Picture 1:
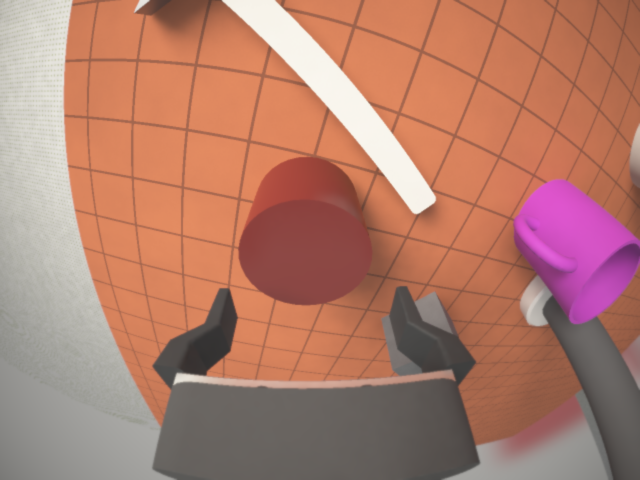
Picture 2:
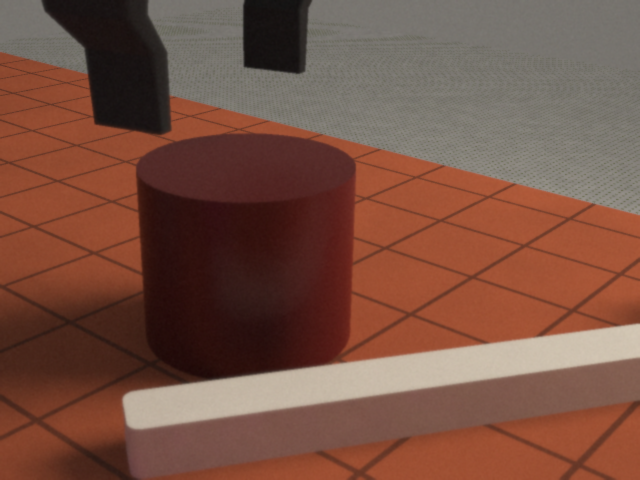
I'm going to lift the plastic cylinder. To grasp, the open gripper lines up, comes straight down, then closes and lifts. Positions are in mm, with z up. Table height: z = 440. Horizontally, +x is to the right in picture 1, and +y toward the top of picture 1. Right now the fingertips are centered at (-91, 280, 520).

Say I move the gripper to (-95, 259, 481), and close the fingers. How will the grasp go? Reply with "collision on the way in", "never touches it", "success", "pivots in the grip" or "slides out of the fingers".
slides out of the fingers

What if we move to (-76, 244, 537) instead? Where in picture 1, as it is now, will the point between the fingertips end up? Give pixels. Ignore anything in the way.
(342, 373)

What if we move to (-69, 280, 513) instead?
(358, 293)

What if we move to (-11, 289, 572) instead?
(519, 371)

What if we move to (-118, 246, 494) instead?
(269, 310)
